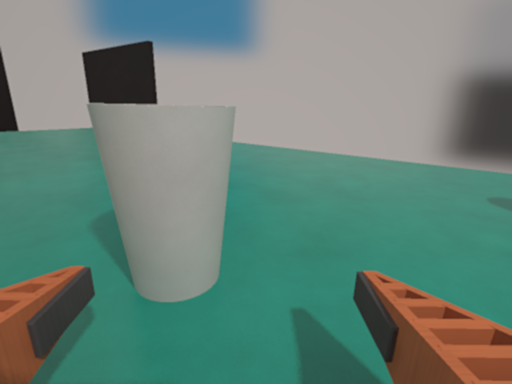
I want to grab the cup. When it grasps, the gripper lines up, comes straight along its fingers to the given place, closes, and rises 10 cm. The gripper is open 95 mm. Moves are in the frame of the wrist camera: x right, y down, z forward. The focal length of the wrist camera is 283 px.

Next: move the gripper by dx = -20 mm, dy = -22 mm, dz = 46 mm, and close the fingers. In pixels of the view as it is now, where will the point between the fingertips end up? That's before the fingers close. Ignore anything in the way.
(196, 212)

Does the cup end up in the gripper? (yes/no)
yes

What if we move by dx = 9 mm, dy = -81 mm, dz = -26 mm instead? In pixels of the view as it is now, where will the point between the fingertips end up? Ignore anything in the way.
(248, 16)

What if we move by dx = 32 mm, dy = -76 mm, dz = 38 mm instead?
(297, 106)

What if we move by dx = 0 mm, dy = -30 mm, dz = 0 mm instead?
(224, 199)

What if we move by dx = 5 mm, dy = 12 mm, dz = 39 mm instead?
(243, 282)
